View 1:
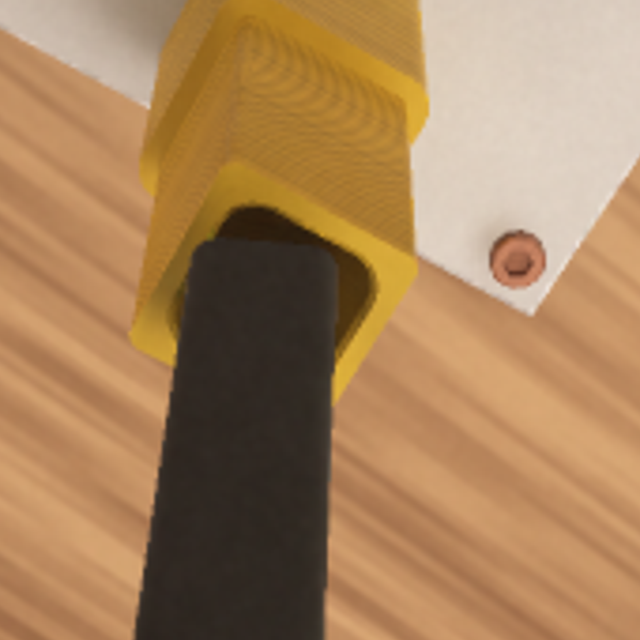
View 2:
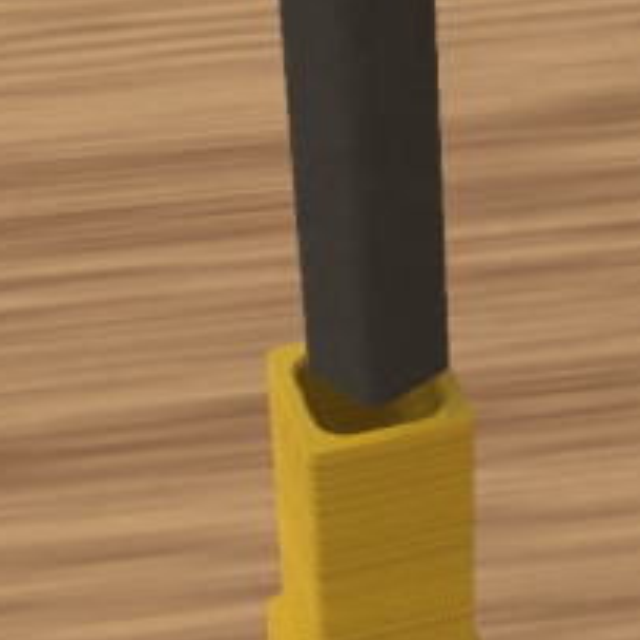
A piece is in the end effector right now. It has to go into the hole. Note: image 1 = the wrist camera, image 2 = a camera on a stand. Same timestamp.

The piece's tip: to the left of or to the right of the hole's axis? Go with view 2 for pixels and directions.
right
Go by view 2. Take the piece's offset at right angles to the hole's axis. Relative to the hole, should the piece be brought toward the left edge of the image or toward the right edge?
It should be brought toward the left edge.
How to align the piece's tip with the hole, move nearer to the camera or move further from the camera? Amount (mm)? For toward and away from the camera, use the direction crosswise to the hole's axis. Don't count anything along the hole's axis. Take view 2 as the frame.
0.2 mm nearer
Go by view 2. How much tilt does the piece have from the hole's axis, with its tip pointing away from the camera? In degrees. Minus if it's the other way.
-2
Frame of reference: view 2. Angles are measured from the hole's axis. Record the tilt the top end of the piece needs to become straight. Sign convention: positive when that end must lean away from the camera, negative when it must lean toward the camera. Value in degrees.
-2°
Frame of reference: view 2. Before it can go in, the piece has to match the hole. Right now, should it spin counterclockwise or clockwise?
clockwise
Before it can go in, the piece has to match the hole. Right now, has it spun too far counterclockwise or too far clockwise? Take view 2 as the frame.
counterclockwise
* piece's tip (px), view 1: x=260, y=309
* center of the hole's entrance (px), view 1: x=272, y=303
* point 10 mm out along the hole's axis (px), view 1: x=268, y=357
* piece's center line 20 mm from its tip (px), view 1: x=248, y=435
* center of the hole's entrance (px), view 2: x=369, y=384
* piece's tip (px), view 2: x=378, y=363
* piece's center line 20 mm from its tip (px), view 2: x=368, y=198
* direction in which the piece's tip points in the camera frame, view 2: [0.03, 0.81, 0.59]
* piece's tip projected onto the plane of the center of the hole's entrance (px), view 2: x=379, y=382
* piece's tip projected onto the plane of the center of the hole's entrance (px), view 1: x=261, y=296
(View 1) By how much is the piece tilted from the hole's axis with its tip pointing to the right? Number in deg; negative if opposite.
+1
